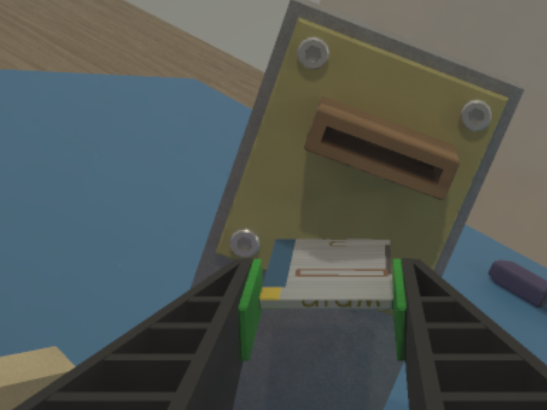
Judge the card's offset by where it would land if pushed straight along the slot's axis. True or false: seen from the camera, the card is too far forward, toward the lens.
False
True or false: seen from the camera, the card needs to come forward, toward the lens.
True
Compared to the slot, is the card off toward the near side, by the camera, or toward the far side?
Toward the far side, 19.4 mm.
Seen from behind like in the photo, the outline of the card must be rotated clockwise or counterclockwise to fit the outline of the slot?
clockwise
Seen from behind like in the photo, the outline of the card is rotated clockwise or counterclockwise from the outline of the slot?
counterclockwise
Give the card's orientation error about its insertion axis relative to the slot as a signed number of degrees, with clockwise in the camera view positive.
-21°
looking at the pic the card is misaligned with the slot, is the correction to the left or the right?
to the right
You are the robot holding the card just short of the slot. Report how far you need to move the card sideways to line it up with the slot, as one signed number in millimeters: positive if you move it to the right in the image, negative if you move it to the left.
+9.6 mm
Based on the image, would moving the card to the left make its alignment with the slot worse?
Yes
